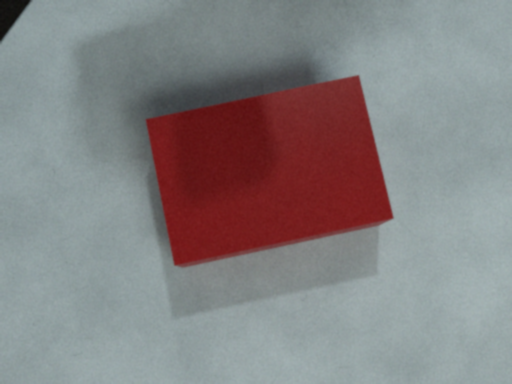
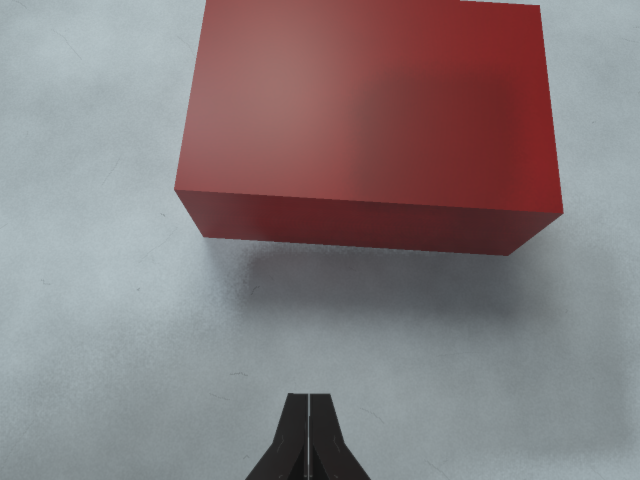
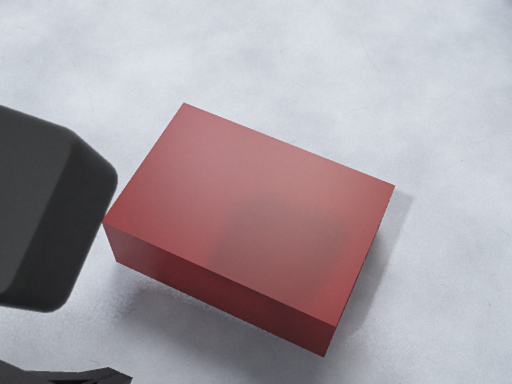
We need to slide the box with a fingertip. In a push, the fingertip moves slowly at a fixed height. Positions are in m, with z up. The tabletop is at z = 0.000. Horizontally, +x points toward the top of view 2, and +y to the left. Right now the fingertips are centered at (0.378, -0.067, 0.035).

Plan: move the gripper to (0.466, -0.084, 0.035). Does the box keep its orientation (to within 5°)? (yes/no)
yes

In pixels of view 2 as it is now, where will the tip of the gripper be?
(364, 132)

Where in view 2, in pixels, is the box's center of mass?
(364, 126)

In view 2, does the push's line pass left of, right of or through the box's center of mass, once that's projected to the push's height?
Through it

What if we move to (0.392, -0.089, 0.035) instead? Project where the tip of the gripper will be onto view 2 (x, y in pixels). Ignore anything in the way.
(394, 372)

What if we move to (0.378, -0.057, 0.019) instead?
(274, 428)

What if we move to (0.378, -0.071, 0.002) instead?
(323, 425)

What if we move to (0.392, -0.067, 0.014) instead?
(309, 377)

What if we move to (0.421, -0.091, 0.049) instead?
(402, 253)
